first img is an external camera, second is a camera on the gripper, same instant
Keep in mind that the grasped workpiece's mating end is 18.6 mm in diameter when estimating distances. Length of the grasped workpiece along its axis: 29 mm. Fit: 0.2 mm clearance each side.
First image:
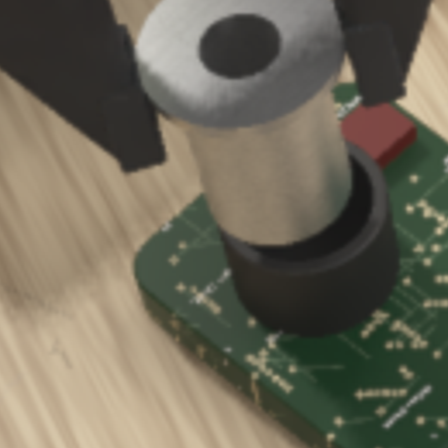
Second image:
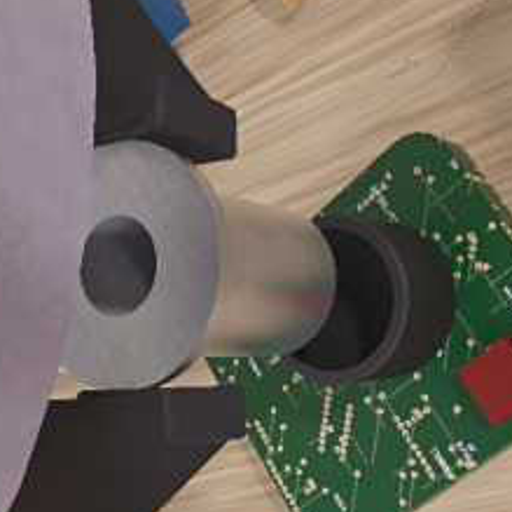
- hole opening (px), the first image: (301, 200)
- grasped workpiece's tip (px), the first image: (279, 185)
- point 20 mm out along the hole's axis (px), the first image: (281, 112)
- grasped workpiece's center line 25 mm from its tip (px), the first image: (245, 66)
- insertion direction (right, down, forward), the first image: [-0.02, 0.55, 0.83]
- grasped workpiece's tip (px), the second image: (270, 281)
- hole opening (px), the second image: (329, 299)
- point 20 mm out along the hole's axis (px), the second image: (241, 298)
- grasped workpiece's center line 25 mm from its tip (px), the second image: (143, 268)
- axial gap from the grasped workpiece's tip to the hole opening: 9.1 mm
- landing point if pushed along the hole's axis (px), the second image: (308, 283)
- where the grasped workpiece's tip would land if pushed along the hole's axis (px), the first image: (288, 224)

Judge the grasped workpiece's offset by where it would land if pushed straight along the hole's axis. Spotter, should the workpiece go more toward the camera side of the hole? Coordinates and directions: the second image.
Yes

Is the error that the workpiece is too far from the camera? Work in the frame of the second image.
Yes

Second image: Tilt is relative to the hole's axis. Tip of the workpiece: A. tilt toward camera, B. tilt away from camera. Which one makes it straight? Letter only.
A

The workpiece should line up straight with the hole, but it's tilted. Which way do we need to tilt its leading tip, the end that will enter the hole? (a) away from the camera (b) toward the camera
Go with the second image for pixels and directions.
b

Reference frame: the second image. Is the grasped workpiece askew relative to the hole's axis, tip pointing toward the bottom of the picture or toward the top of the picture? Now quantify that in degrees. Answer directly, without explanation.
down, 1.7°

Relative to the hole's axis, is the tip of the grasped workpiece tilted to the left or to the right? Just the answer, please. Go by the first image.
right

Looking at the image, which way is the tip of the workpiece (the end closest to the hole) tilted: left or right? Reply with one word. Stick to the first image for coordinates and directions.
right
